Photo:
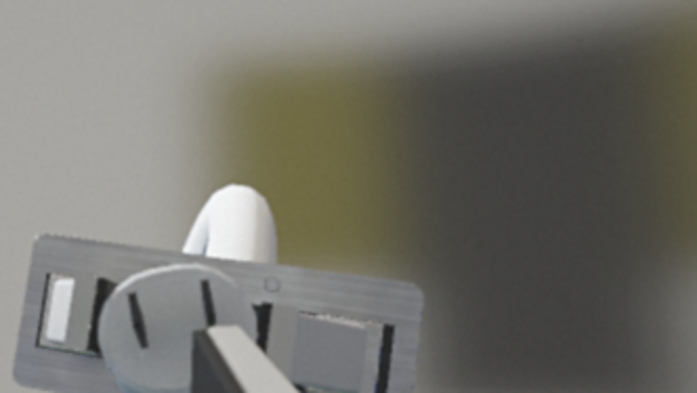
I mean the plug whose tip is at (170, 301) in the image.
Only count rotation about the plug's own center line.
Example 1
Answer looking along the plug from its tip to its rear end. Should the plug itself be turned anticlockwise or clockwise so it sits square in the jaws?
Clockwise
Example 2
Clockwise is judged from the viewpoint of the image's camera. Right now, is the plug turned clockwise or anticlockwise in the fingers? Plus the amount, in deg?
Anticlockwise, 19°
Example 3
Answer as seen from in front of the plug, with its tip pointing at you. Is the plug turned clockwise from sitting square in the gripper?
No
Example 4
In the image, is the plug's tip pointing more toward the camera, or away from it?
Toward
